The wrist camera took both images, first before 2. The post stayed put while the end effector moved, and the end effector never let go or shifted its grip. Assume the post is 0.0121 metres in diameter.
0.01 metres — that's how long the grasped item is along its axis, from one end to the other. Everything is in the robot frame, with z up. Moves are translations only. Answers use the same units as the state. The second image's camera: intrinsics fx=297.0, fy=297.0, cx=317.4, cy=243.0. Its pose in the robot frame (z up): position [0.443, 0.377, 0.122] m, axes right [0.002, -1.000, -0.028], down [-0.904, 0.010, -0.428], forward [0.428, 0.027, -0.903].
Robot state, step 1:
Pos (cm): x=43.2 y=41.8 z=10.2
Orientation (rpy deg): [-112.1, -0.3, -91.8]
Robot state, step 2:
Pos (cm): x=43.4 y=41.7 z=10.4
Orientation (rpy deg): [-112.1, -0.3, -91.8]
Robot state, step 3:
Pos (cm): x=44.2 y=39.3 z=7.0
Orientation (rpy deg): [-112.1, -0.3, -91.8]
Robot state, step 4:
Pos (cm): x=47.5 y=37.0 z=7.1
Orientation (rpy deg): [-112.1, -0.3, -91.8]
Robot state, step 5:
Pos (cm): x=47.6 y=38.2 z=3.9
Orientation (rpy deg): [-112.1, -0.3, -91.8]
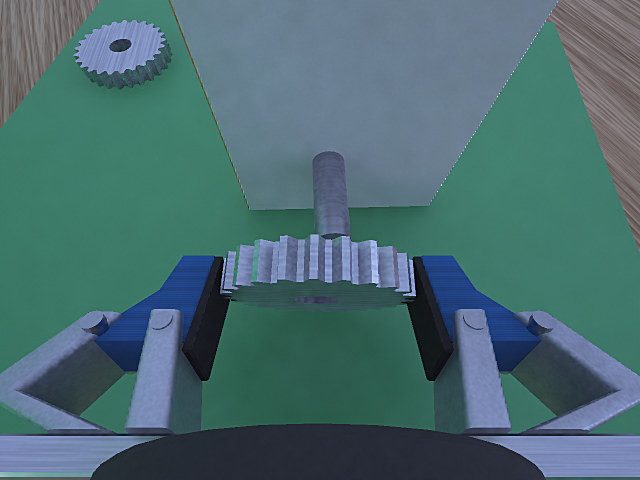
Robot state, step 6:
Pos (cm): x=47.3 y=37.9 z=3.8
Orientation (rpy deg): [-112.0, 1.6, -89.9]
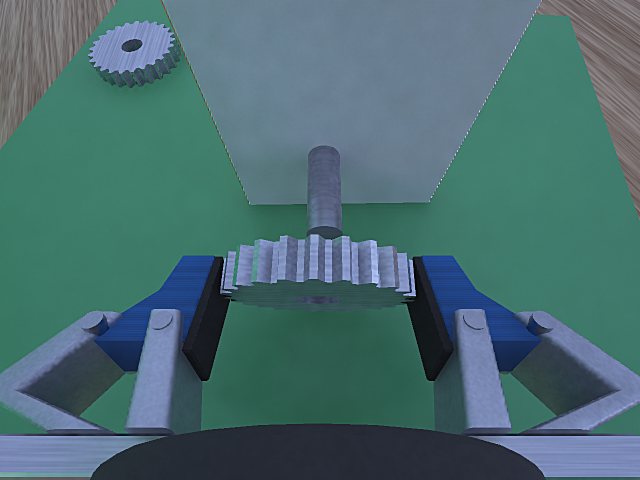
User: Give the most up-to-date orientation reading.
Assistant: [-112.0, 1.6, -89.9]
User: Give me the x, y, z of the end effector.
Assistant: x=47.3 y=37.9 z=3.8
